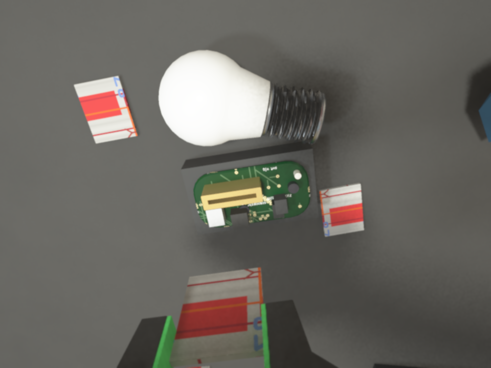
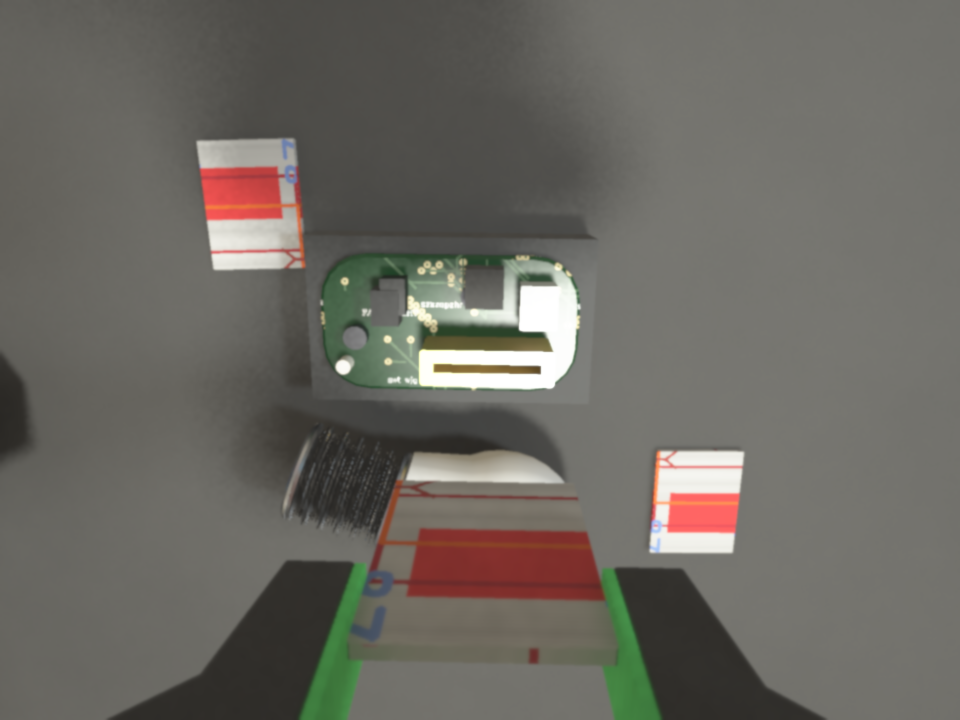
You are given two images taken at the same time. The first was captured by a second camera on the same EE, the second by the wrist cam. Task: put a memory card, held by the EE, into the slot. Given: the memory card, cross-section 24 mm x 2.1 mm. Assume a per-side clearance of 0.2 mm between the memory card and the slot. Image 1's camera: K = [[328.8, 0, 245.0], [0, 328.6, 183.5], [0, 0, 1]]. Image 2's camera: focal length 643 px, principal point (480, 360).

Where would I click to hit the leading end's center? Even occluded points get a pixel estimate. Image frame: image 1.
(225, 274)
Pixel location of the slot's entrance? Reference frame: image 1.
(232, 199)
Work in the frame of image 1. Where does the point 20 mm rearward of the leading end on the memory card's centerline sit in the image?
(221, 321)
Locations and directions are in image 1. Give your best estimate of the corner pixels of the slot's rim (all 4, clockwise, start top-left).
(207, 200), (256, 193), (256, 197), (208, 204)
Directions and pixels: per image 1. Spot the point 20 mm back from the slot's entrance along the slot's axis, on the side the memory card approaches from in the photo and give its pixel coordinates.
(230, 219)
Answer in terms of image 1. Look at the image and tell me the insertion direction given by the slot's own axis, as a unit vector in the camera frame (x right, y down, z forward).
[0.00, -0.40, 0.92]
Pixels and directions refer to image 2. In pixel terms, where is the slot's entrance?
(487, 369)
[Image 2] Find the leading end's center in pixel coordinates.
(485, 487)
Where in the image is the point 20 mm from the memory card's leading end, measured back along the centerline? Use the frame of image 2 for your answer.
(483, 574)
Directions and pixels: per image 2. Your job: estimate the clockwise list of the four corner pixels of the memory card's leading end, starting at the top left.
(397, 479), (573, 482), (572, 496), (397, 493)
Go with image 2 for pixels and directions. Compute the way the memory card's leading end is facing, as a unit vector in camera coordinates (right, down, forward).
[0.02, -0.27, 0.96]
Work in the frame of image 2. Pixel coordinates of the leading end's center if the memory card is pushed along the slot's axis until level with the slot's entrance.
(487, 369)
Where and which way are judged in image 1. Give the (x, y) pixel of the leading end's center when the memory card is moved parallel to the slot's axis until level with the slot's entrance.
(232, 199)
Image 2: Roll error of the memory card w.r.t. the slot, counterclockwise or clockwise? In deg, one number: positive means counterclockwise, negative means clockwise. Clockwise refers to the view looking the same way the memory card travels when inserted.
0
